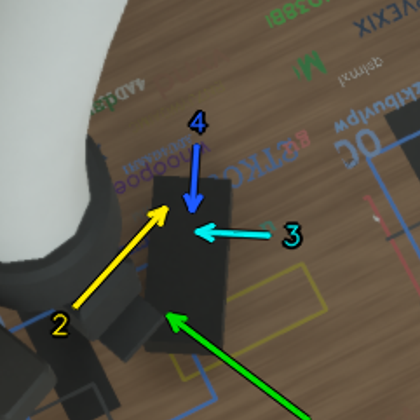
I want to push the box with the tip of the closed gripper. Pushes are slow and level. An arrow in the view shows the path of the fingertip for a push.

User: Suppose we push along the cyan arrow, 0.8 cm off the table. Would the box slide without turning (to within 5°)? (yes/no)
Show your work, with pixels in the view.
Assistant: The push goes from (268, 235) to (198, 231).
In the view, it goes mostly left.
The center of mass is at (188, 266).
The push's line passes above the center of mass.
Pushing left, above the center of mass, turns it counterclockwise.
Answer: no
